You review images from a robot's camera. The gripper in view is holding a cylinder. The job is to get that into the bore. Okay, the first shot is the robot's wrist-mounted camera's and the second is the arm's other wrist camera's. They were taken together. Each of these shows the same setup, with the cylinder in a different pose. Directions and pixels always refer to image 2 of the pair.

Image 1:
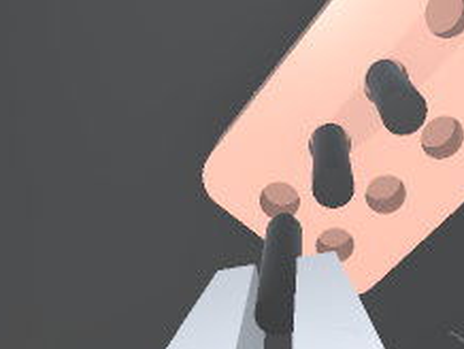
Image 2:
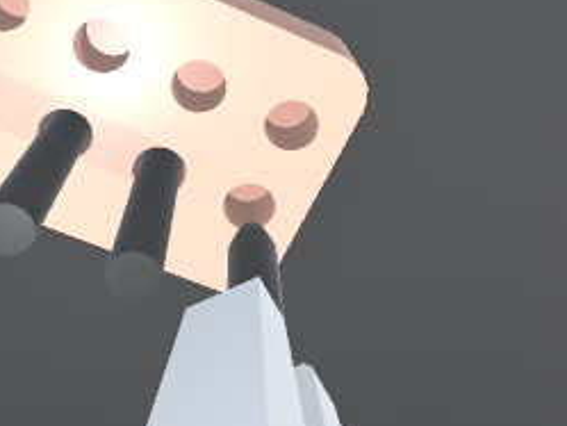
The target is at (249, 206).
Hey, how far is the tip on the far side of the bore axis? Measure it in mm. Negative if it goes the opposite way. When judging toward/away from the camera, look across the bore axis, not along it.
-2
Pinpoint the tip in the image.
(251, 235)
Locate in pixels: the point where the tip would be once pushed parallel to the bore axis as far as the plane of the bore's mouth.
(249, 197)

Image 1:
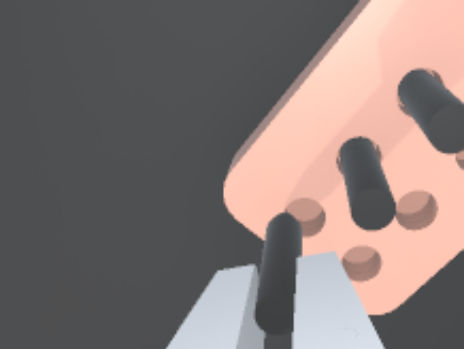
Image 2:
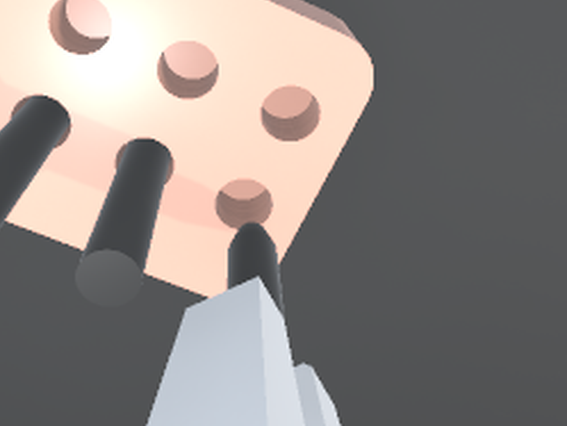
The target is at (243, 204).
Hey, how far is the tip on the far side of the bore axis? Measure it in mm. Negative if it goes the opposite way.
4
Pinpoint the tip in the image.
(251, 235)
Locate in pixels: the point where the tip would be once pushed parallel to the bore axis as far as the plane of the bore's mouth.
(251, 226)

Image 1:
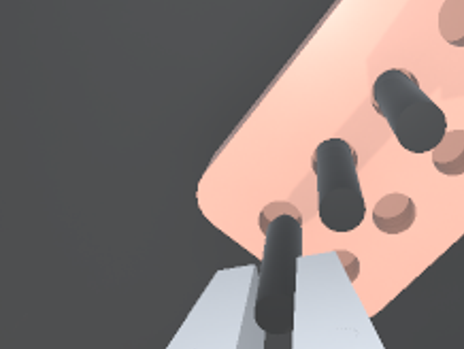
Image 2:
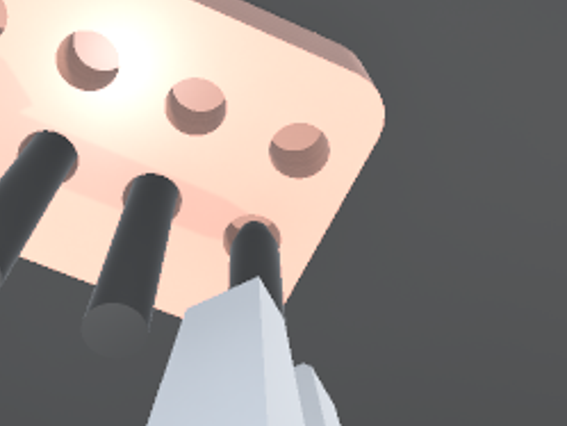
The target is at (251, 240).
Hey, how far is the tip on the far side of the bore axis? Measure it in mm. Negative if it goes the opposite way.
-1
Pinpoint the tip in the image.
(254, 234)
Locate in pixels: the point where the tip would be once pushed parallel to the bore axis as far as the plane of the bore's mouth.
(254, 233)

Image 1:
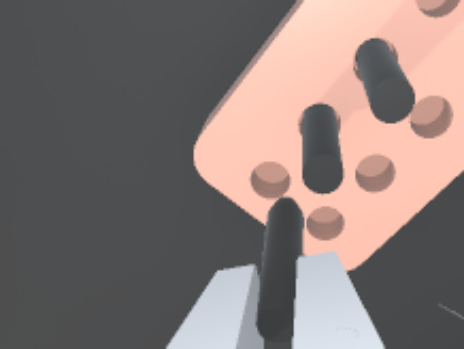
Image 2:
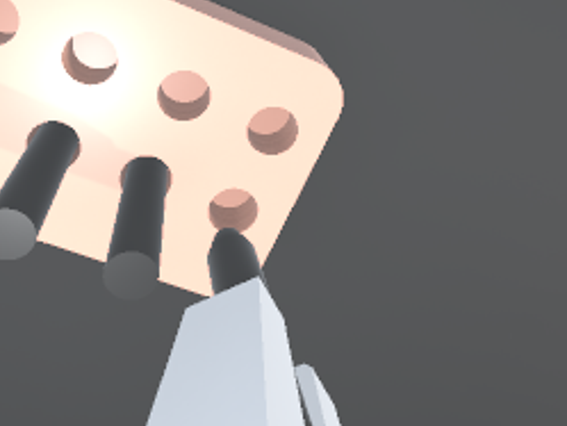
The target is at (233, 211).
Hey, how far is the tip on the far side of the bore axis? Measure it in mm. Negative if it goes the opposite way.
-4
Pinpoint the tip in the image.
(227, 241)
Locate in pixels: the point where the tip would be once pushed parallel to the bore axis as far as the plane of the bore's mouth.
(222, 193)

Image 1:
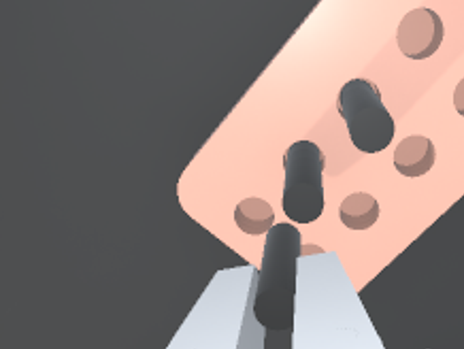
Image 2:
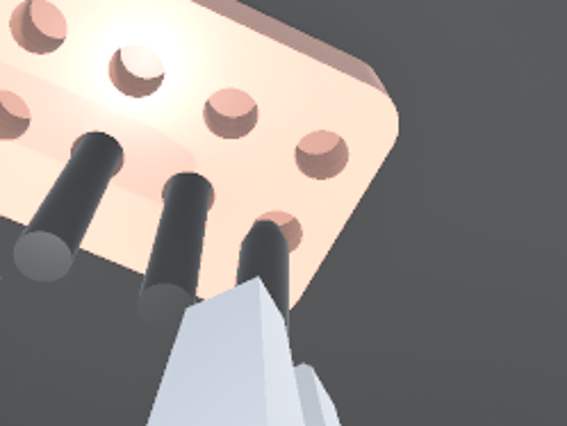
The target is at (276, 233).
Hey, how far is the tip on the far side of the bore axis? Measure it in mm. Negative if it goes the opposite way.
-7
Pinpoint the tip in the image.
(266, 232)
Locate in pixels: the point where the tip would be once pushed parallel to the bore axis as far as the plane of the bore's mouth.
(265, 198)
